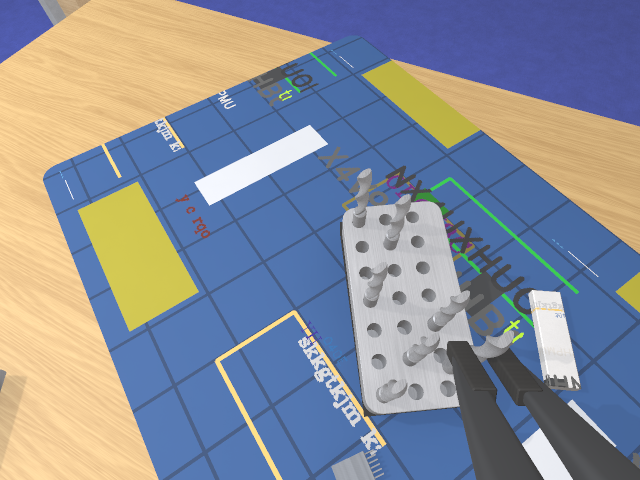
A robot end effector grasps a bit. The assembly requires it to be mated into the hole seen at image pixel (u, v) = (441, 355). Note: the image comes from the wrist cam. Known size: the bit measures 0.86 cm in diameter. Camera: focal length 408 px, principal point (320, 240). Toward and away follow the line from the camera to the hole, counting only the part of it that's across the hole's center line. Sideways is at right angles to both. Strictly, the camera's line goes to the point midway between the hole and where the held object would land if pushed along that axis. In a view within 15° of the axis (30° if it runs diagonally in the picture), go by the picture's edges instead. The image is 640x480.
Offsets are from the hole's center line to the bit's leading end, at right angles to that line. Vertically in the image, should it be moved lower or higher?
Higher
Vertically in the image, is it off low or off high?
Low
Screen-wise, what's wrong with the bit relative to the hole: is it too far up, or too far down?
It's too far down on the screen.
